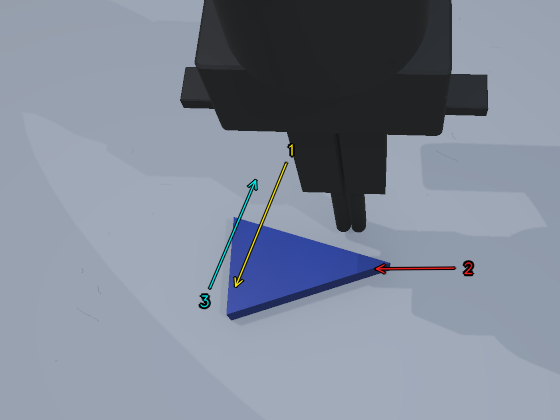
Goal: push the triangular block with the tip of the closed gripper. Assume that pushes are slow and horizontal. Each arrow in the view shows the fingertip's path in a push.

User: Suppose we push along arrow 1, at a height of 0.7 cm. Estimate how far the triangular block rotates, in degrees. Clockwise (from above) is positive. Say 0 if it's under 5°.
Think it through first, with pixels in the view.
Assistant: The push goes from [286, 163] to [235, 286].
In the view, it goes mostly down.
The center of mass is at [285, 267].
The push's line passes left of the center of mass.
Pushing down, left of the center of mass, turns it counterclockwise.
Answer: -52
